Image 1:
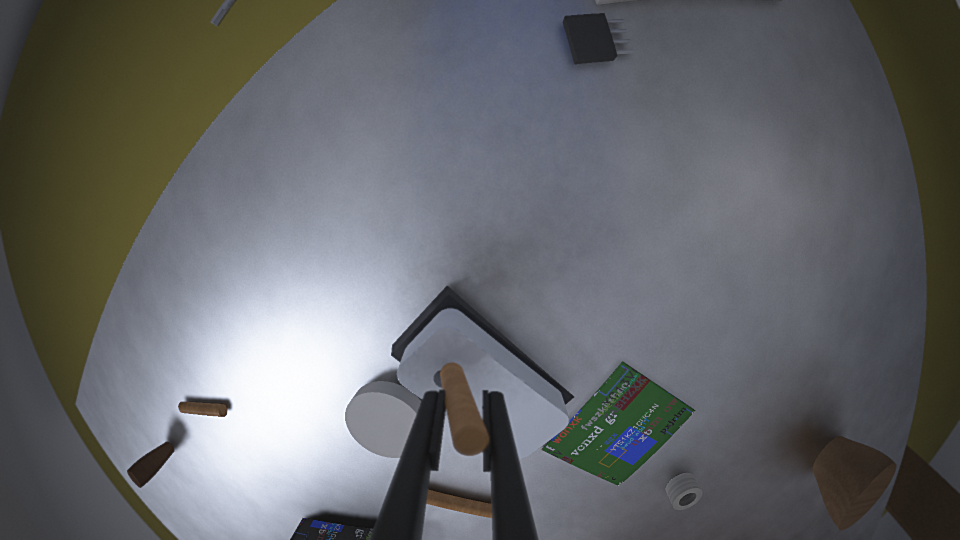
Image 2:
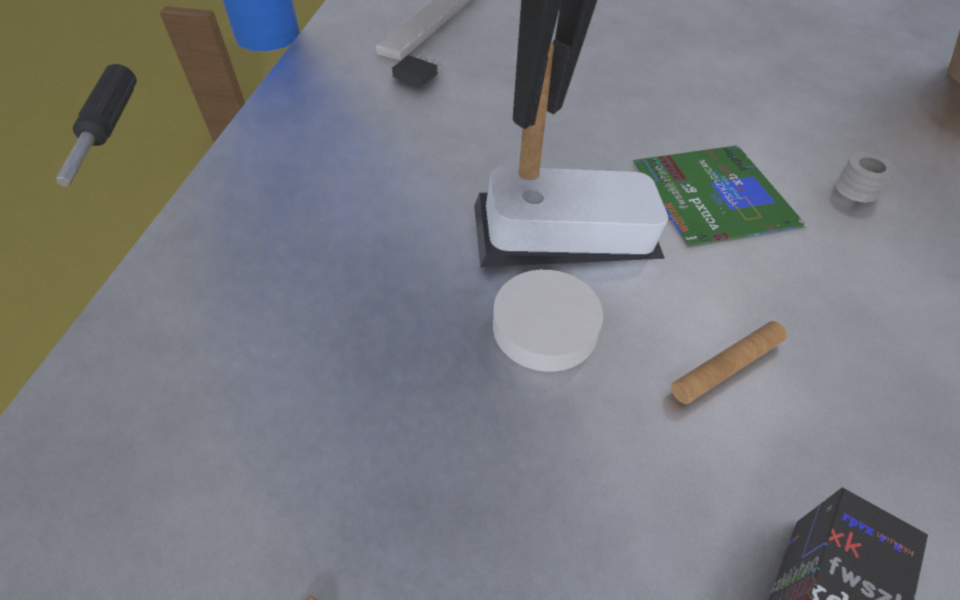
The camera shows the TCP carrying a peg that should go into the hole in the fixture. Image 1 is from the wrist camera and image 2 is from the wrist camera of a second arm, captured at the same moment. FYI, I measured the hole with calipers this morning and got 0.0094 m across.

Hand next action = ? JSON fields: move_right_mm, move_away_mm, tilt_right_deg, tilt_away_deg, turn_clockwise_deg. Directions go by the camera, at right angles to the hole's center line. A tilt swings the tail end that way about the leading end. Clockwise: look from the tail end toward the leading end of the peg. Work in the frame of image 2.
{"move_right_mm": 3.7, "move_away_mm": -6.3, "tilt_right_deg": 6, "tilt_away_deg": -15, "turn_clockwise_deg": 0}
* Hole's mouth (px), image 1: x=444, y=379
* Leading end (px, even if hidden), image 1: x=451, y=373
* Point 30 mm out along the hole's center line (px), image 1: x=437, y=428
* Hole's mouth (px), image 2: x=532, y=196
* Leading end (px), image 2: x=528, y=176
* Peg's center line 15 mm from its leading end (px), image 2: x=532, y=141
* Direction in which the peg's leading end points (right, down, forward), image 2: [-0.05, 0.83, 0.56]
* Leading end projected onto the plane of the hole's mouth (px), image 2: x=526, y=186
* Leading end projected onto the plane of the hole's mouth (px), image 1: x=452, y=365
